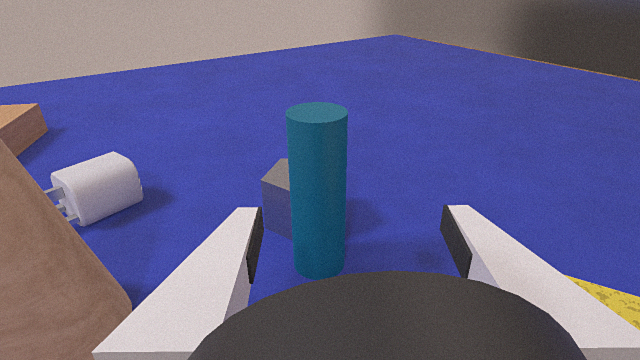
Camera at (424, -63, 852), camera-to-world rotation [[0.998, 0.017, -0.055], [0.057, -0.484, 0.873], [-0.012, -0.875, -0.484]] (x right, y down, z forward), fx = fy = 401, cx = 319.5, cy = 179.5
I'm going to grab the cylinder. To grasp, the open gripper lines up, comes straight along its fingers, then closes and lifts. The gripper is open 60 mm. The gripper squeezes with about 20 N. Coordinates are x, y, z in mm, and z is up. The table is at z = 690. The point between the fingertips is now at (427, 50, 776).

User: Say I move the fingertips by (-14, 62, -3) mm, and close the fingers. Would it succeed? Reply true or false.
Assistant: false

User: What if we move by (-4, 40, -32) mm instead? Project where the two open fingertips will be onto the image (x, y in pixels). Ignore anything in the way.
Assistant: (274, 226) and (404, 224)

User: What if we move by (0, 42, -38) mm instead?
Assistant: (285, 234) and (412, 233)
